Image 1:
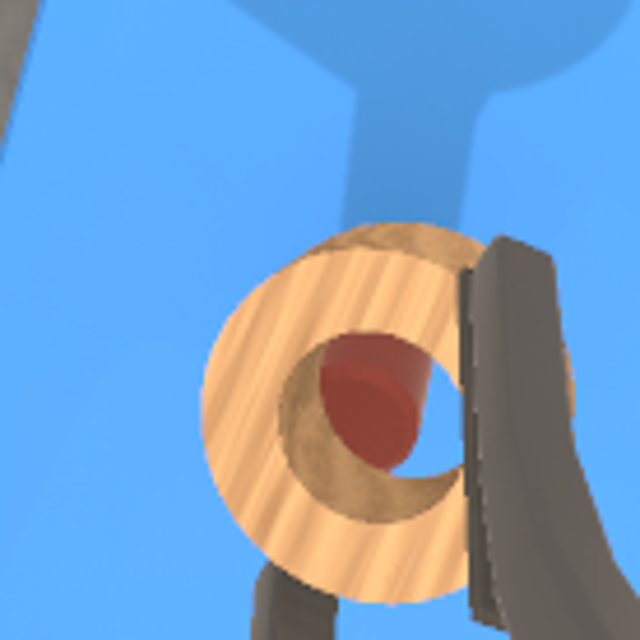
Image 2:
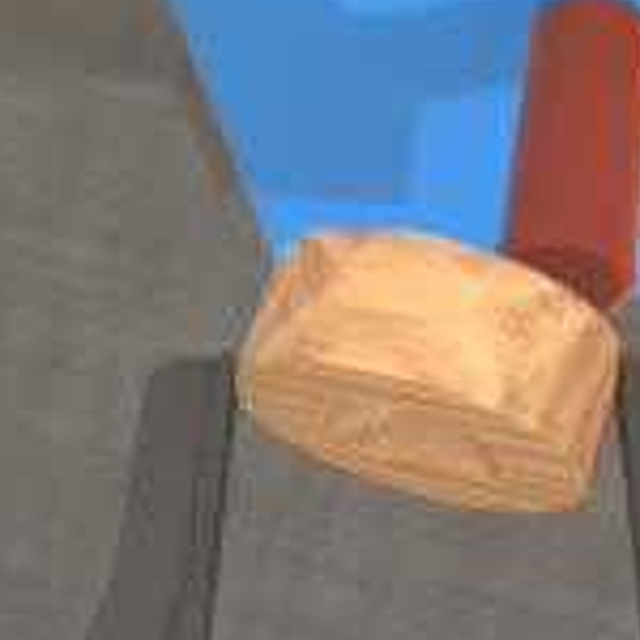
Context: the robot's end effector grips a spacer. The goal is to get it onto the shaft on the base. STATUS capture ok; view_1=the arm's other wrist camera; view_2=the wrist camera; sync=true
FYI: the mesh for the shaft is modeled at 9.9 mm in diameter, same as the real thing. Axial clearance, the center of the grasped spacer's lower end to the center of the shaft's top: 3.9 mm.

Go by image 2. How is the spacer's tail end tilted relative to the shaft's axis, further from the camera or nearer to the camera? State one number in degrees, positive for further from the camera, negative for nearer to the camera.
14
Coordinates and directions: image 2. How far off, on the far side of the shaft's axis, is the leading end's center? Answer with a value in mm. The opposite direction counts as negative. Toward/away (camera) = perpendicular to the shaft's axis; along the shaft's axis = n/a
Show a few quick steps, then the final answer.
Image 2: leading end at (448, 305), shaft at (563, 281)
Image 1: leading end at (407, 387), shaft at (351, 427)
Let g be the gap along the axis, d the offset away from image 2's camera, and s the offset to the right in image 2
s ≈ -7.5 mm
In image 2 it looks 2.5 mm out along the axis: 0.81 g + 0.59 d + 0.02 s = 2.5
In image 1 it looks 3.1 mm across the axis (right is positive): -0.95 d - 0.32 s = 3.1
Solving: g = 3.8 mm, d = -0.7 mm
Answer: -0.7
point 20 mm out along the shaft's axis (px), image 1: (306, 596)
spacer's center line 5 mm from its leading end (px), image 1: (389, 408)
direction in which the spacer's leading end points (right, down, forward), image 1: [0.25, -0.10, 0.96]
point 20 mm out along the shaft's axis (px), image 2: (533, 546)
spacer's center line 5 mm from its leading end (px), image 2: (427, 375)
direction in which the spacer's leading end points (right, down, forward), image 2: [0.28, -0.83, 0.48]
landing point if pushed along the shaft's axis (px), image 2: (455, 259)
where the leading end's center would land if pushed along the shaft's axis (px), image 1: (414, 360)
